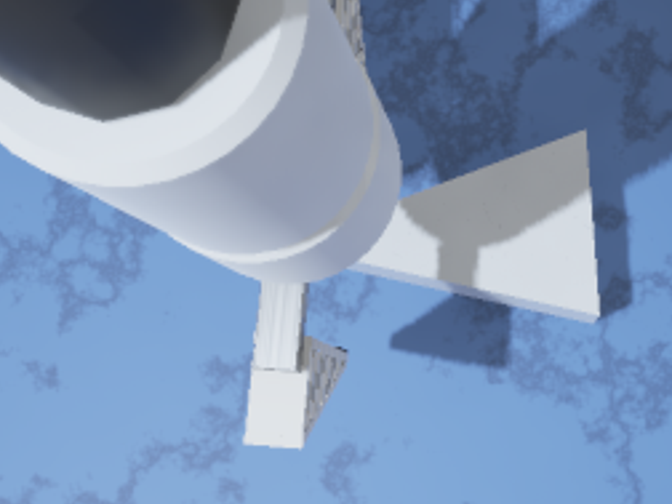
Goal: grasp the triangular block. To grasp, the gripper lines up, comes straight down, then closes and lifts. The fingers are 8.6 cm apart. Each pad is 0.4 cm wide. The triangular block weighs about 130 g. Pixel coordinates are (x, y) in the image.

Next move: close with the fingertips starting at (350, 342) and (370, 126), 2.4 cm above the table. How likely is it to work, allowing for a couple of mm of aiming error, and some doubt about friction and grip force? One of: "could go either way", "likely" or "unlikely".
likely
